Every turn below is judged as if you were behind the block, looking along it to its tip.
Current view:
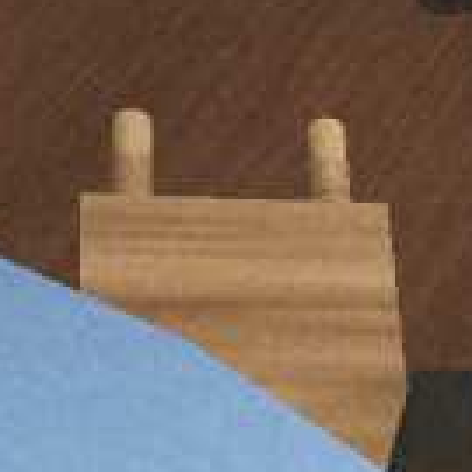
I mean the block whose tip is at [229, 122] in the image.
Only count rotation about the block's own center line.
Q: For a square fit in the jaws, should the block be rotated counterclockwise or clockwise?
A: counterclockwise

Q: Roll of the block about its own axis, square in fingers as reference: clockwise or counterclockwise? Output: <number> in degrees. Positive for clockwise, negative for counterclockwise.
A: 11
